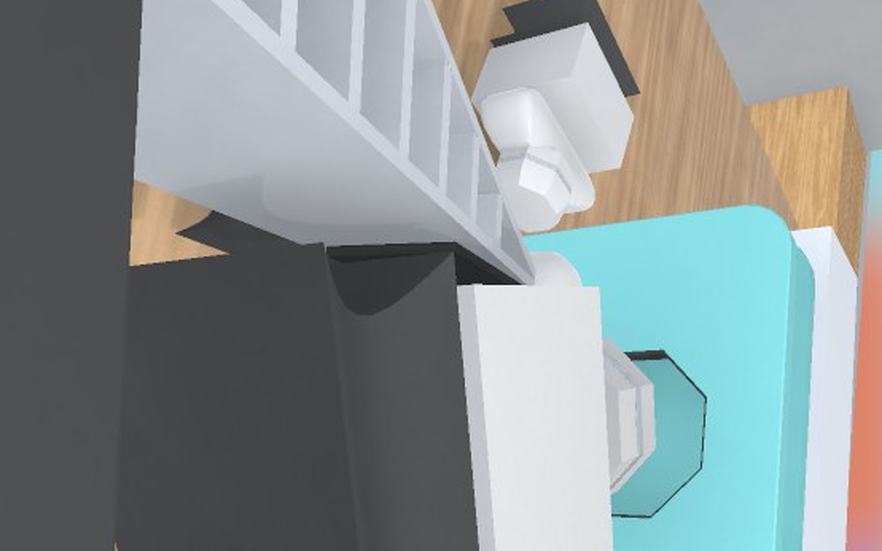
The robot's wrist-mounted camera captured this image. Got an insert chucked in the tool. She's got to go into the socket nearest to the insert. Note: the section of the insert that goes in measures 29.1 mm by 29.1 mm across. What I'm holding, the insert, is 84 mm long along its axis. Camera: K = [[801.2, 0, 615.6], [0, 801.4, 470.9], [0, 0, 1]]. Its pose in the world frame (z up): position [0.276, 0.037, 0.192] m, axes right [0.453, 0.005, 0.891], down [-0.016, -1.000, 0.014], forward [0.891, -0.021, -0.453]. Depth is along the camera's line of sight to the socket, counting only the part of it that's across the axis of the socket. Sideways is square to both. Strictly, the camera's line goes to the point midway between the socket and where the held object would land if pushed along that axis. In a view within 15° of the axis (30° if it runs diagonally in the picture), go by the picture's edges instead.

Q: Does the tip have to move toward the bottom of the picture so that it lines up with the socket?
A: yes
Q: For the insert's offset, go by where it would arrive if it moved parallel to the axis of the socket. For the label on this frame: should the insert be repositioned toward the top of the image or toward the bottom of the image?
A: Bottom
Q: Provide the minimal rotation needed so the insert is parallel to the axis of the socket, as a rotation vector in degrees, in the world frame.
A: [0, 1, -20]
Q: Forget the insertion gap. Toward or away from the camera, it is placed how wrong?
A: Too far away from the camera
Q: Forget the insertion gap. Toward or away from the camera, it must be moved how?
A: Toward the camera
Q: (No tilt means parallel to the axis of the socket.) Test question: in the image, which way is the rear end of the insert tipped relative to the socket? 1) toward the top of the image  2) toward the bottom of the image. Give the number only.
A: 2
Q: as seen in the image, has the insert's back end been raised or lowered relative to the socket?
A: it's been lowered.
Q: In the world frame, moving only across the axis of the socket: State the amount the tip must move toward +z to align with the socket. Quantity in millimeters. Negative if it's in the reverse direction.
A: 2
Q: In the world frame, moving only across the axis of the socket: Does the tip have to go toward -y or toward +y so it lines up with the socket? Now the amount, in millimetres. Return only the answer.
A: -y, 2 mm
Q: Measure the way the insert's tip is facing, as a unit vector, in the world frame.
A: [0.98, 0.18, 0.02]
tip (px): (598, 412)
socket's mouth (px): (625, 433)
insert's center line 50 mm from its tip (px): (430, 456)
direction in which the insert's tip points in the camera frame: [0.46, -0.19, 0.87]
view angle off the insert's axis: 30°
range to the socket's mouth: 16.5 cm
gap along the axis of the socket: 9 mm
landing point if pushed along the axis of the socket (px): (619, 421)
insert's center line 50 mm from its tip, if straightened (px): (435, 336)
